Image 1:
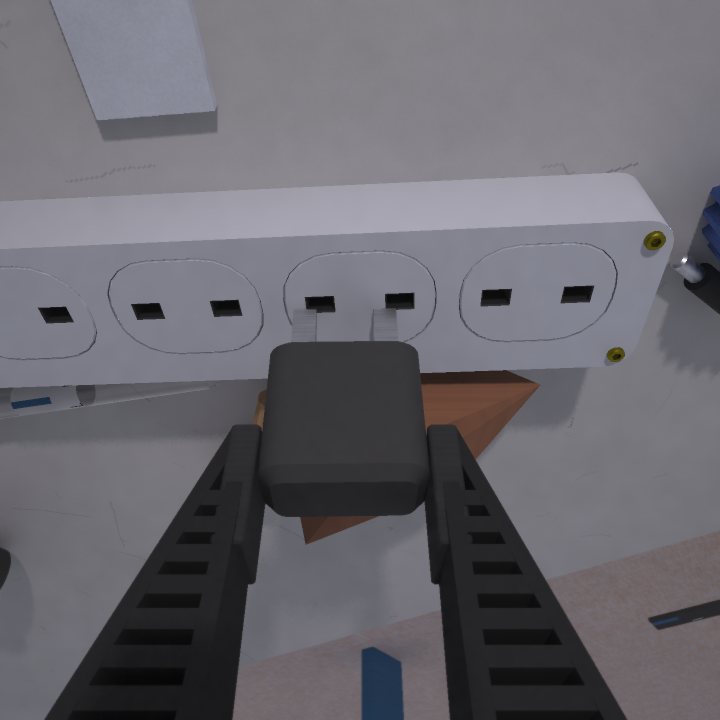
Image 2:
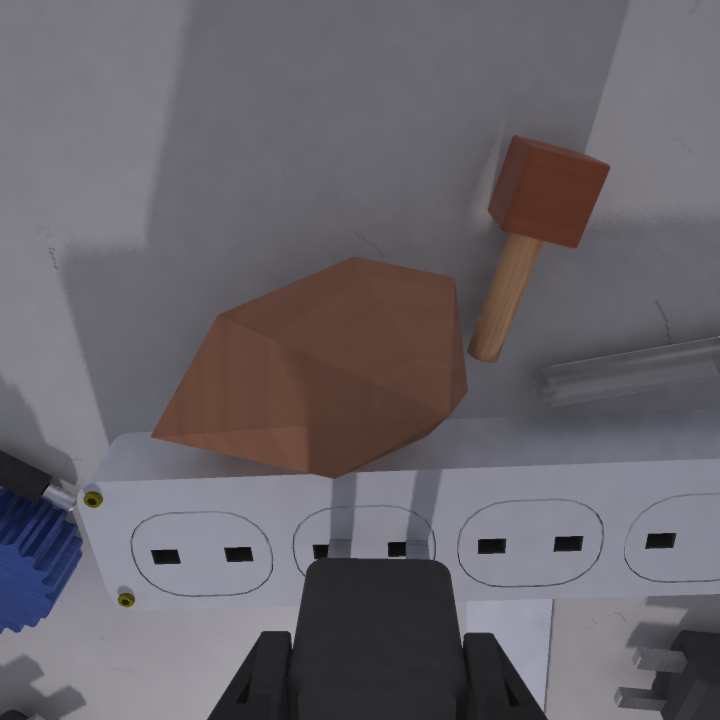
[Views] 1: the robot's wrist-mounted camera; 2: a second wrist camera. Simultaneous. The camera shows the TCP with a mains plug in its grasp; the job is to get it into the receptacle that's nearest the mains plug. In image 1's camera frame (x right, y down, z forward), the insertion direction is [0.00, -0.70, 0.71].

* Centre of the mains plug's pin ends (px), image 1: (344, 312)
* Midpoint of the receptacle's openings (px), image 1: (360, 303)
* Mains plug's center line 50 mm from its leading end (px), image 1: (344, 472)
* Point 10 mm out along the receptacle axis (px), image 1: (359, 326)
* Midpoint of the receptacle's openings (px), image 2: (364, 550)
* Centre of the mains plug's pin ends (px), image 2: (378, 544)
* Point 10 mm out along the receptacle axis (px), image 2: (363, 576)
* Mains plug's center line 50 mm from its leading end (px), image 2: (377, 691)
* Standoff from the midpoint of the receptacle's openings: 1 mm
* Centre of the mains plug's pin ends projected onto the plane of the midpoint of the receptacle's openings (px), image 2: (378, 542)
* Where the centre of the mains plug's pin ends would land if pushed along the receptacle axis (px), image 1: (344, 311)
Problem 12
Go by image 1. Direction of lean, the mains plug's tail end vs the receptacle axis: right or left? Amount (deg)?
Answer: Right, 1°
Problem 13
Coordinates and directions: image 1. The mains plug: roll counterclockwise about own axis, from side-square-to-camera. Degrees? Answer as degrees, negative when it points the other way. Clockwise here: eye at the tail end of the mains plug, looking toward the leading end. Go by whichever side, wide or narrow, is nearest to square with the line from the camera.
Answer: 1
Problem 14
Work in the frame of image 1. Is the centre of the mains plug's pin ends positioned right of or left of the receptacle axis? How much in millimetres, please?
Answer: Left, 4 mm
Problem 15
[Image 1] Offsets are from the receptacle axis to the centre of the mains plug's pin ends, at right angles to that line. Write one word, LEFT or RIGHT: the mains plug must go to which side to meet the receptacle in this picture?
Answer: RIGHT
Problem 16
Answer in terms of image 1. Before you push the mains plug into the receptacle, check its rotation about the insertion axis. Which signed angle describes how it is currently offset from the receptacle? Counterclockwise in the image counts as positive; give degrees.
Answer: -3°
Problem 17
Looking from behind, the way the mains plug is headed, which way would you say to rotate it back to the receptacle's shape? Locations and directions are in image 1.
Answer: Counterclockwise.
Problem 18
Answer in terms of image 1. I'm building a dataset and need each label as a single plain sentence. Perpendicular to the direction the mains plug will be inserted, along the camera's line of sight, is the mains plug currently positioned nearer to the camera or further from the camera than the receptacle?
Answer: It is positioned further from the camera.
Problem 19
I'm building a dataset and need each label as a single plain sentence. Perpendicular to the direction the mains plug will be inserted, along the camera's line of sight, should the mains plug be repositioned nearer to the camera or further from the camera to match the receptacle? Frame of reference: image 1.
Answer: It should be repositioned nearer to the camera.
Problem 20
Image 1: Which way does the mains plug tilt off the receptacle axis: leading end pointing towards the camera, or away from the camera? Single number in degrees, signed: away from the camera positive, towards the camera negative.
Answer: -7
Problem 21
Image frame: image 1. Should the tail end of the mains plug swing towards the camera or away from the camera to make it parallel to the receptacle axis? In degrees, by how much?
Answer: Towards, 7°
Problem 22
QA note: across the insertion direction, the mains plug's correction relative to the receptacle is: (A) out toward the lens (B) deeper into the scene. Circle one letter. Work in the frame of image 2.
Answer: B
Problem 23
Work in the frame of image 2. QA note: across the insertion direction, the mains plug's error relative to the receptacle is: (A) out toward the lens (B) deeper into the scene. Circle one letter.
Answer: A
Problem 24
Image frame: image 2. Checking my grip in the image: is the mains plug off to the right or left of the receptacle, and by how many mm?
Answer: Right, 4 mm
